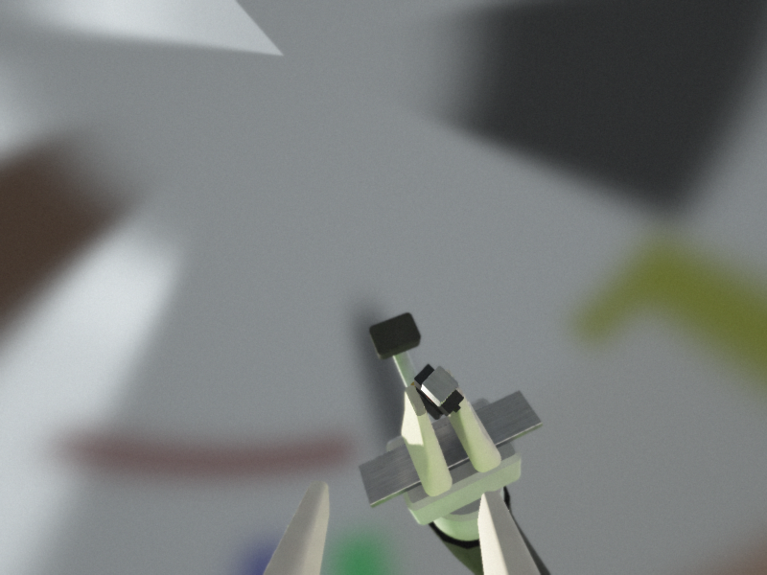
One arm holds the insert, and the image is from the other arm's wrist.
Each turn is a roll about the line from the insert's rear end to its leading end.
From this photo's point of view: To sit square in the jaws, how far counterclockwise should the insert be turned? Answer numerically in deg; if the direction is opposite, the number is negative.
-21
